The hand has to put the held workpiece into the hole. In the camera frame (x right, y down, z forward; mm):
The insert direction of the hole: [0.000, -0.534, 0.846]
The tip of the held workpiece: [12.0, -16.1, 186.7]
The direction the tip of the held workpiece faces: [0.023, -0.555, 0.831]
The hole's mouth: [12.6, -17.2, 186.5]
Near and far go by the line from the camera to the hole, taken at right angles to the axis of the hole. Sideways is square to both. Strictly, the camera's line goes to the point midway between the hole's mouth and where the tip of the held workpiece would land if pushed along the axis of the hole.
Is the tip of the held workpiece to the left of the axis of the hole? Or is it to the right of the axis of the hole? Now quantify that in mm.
left, 1 mm

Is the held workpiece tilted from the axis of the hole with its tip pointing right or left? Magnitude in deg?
right, 2°

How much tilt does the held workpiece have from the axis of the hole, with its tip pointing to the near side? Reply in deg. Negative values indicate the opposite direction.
+1

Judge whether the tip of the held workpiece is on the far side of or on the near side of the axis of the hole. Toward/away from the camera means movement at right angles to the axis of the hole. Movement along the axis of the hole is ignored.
far side
